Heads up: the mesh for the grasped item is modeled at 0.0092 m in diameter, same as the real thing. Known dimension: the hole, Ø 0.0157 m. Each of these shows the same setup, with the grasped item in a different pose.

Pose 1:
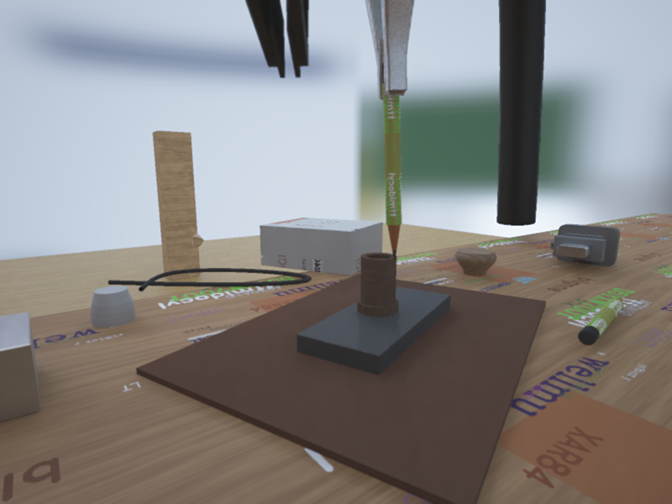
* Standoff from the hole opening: 0.2 mm

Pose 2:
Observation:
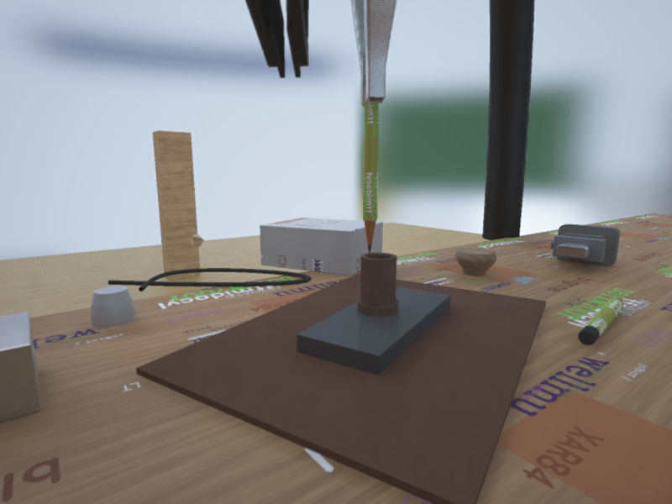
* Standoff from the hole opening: 0.1 mm

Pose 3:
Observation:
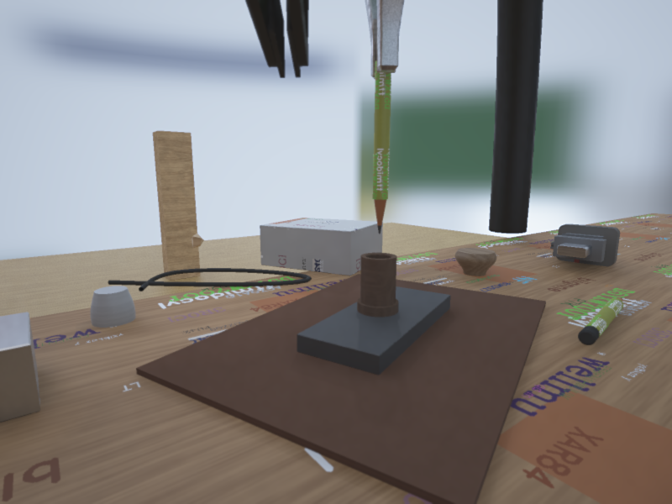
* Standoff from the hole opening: 14.0 mm

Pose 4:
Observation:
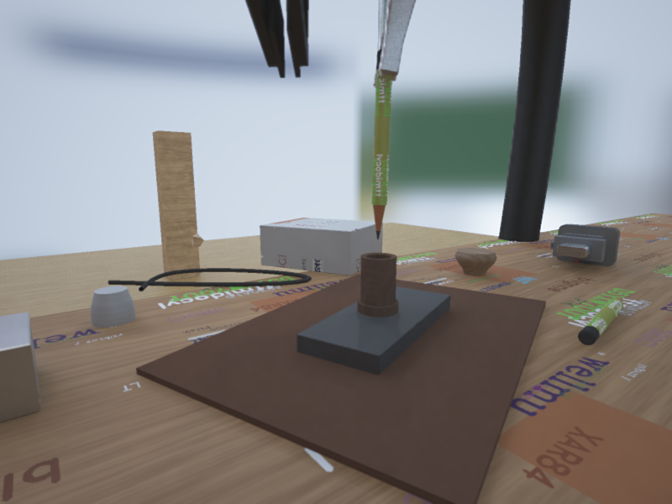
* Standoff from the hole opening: 10.5 mm

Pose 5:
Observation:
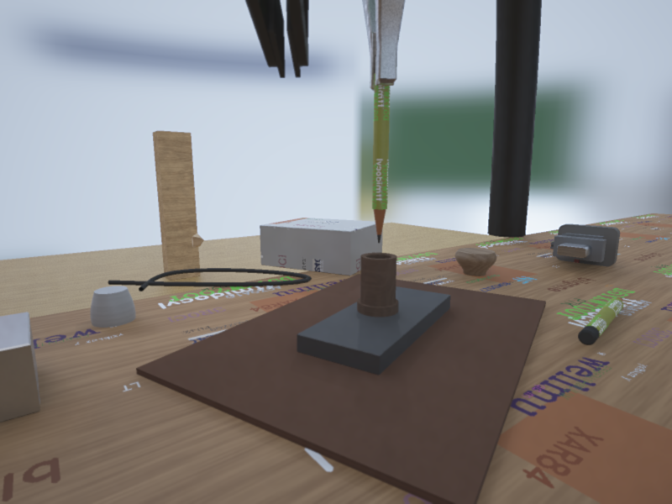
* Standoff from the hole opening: 8.0 mm

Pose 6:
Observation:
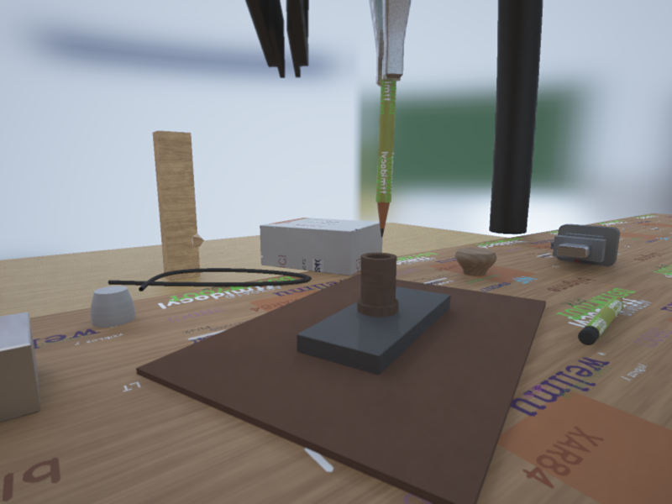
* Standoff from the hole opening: 12.0 mm

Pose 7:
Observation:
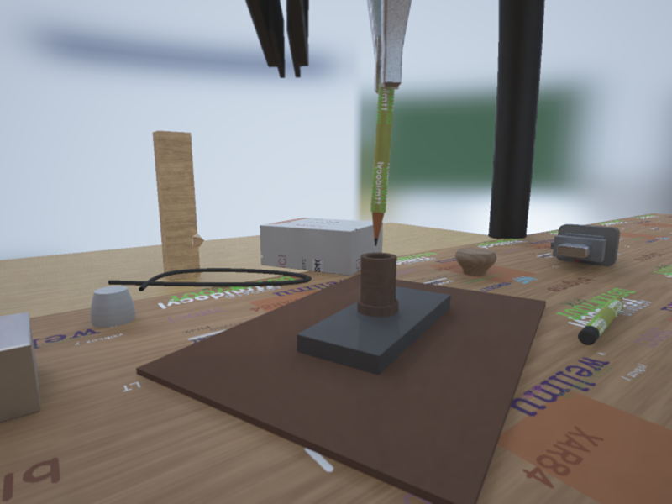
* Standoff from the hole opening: 6.2 mm

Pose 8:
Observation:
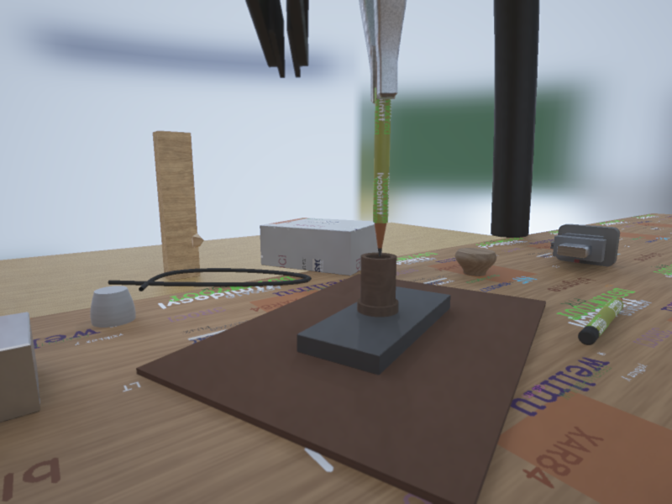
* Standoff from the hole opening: 0.2 mm
